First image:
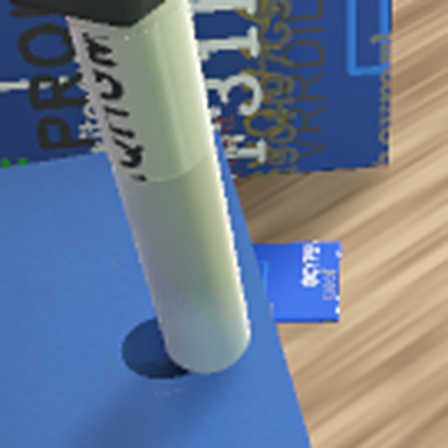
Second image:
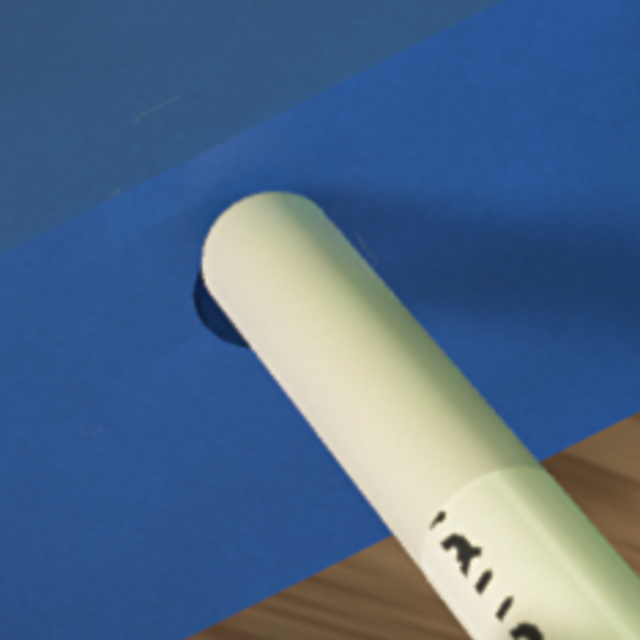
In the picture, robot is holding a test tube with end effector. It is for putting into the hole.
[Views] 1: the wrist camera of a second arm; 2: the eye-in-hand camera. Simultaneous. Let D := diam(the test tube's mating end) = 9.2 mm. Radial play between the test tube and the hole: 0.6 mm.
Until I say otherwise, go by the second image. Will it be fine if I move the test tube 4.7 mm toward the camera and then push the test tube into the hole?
No. That move goes the wrong way. Swing the test tube's rear end 15° left, pivoting on its tip. Shift the test tube 4.7 mm away from the camera. Then push it straight in.
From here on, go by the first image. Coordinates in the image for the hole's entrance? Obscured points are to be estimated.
(167, 346)
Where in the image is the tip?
(208, 340)
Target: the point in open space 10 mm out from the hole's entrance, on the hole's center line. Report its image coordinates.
(156, 276)
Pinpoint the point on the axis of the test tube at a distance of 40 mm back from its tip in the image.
(142, 72)
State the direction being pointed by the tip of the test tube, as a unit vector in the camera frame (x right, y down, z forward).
[0.15, 0.48, 0.87]
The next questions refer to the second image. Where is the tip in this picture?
(261, 246)
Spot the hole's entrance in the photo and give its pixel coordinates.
(269, 290)
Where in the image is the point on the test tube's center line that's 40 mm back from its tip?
(562, 616)
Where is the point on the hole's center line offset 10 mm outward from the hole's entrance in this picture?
(295, 381)
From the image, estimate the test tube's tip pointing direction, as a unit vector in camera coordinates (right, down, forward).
[-0.55, -0.60, 0.59]
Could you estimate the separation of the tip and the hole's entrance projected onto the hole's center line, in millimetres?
1.2 mm
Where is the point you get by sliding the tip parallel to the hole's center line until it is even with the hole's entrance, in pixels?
(258, 235)
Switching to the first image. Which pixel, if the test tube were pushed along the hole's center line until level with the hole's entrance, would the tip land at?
(209, 348)
